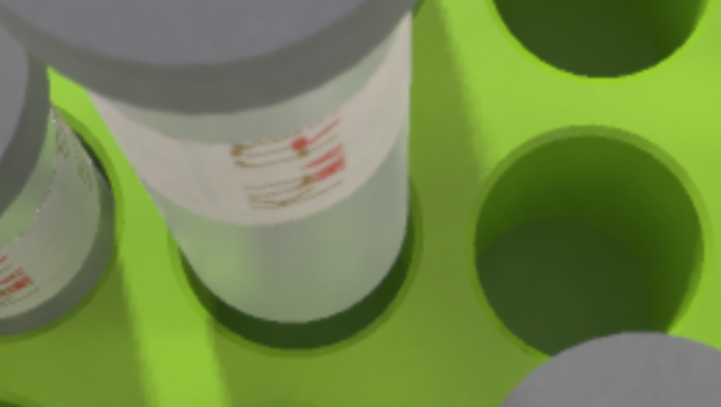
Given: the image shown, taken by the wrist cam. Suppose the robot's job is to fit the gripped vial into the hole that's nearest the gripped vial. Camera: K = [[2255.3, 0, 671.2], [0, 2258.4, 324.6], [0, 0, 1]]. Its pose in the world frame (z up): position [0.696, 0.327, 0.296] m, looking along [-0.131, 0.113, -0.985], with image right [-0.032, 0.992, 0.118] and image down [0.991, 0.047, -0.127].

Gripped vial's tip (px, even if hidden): [292, 210]
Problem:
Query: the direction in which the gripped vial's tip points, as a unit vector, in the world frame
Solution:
[0.00, 0.00, -1.00]
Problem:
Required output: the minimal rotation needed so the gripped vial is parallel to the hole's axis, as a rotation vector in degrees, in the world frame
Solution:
[0, 0, 0]
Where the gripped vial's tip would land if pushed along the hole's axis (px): [296, 225]
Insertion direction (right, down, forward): [-0.12, 0.13, 0.98]
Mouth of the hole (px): [296, 232]
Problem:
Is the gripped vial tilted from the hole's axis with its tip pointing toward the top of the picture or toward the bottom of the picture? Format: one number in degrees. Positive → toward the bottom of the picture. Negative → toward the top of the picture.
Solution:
0
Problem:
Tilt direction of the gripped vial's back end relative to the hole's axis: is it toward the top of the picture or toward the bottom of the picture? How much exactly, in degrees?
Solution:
0 degrees
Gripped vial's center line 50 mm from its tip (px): [262, 97]
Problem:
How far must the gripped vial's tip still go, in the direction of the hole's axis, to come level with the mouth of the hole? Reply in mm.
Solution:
Can't tell exactly when looking along the axis: about 2 to 27 mm. A side view would settle it.
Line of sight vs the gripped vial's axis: 11 degrees
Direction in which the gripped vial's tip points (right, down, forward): [-0.12, 0.13, 0.98]
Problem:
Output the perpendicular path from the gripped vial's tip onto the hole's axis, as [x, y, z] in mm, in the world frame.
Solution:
[0.7, 0.0, 0.0]
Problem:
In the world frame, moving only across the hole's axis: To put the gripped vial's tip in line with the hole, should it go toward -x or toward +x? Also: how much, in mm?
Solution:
+x, 0.7 mm
